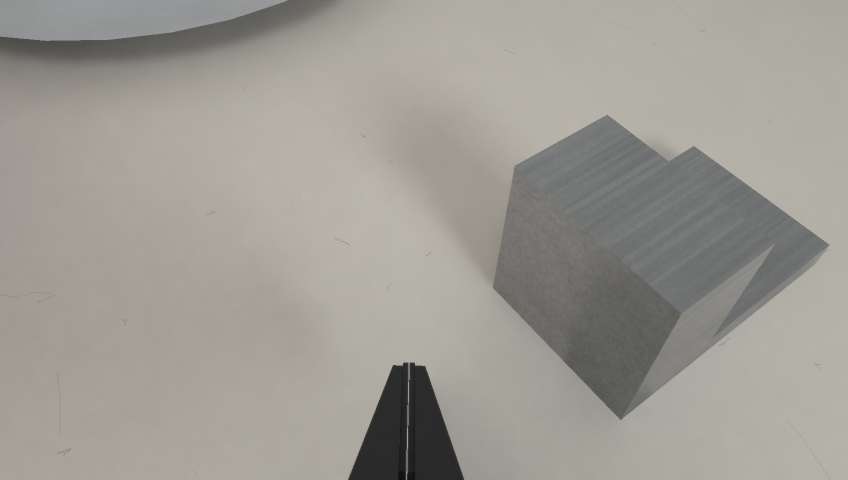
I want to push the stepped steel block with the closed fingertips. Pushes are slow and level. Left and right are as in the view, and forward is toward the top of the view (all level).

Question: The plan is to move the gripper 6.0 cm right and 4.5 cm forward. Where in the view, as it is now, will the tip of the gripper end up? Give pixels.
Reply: [650, 233]

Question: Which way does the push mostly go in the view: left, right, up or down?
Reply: right

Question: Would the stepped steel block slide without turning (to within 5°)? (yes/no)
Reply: yes
